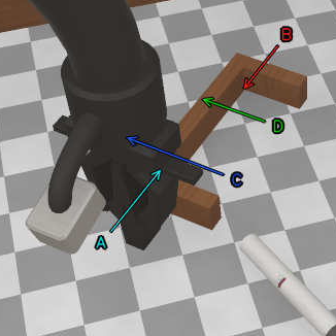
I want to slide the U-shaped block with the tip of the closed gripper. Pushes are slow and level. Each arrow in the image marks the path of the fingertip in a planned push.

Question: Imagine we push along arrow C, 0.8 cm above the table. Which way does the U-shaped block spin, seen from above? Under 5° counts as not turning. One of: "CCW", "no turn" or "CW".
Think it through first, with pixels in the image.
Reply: The push goes from (223, 174) to (128, 138).
In the image, it goes mostly left.
The center of mass is at (211, 130). Projected to the push's height, it's at (211, 135).
The push's line passes below the center of mass.
Pushing left, below the center of mass, turns it clockwise.
Answer: CW
